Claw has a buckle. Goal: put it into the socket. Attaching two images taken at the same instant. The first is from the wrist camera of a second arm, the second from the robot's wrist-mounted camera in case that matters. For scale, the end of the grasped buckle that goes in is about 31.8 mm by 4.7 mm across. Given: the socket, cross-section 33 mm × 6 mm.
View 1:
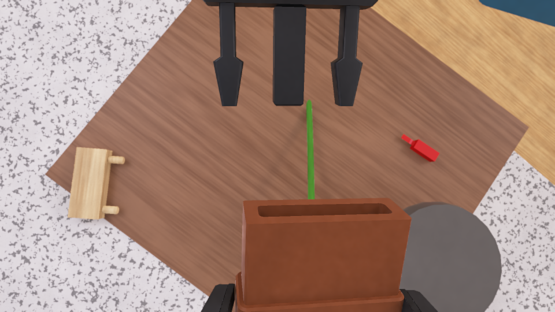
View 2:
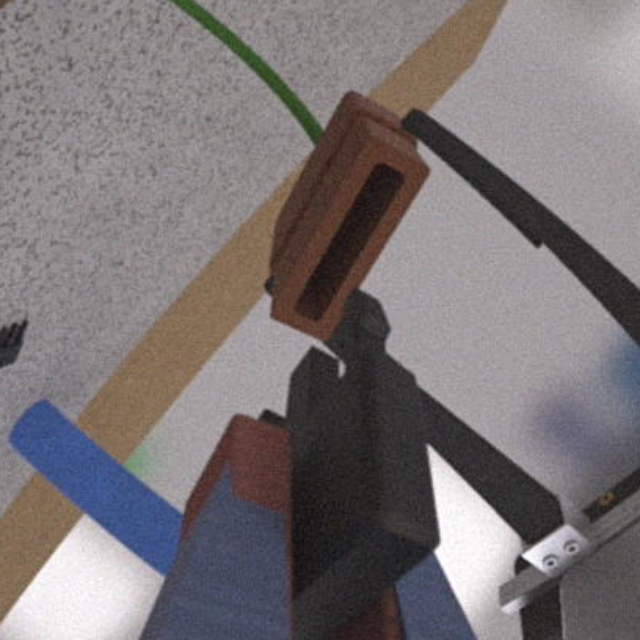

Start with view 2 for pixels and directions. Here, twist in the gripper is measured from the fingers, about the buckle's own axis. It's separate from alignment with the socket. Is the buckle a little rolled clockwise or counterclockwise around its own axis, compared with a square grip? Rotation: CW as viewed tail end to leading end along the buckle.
clockwise
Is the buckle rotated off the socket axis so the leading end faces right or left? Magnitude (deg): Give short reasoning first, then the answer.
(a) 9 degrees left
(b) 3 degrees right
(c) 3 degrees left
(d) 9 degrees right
Leading end at (314, 365)
30 mm back along its center line: (304, 519)
If it were straight, that would be at (316, 516)
The difference has a component of 12.8 px left
At about 9.04 px/mm, that's 12.8 / 9.04 = 1.4 mm
Its tail end leans asin(1.4 / 30) = 3° that way, so its leading end points right
Answer: b
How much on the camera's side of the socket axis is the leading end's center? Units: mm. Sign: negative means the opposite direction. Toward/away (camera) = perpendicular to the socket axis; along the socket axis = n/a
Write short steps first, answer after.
View 2: leading end at (314, 365), socket at (346, 246)
View 1: leading end at (287, 104), socket at (325, 209)
Let g be the gap along the axis, d the offset away from view 2's camera, and s the offset to the right in view 2
s ≈ -6.7 mm
In view 2 it looks 16.8 mm out along the axis: 0.38 g + 0.92 d + 0.08 s = 16.8
In view 1 it looks 21.8 mm out along the axis: 0.91 g - 0.33 d - 0.27 s = 21.8
Solving: g = 25.0 mm, d = 8.5 mm
Answer: -8.5
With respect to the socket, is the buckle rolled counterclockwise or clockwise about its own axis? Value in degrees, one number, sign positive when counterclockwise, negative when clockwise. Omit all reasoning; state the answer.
-4
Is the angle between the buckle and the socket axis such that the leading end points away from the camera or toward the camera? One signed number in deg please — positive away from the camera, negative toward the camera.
-1
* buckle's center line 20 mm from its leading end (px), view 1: (289, 7)
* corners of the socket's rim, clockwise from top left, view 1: (256, 205), (383, 203), (394, 213), (259, 217)
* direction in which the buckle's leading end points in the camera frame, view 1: [-0.01, 0.97, 0.26]
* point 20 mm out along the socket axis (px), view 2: (354, 296)
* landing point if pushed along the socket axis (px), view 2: (313, 290)
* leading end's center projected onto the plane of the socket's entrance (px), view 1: (281, 208)
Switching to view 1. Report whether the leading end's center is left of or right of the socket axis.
left
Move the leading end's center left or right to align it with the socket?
right
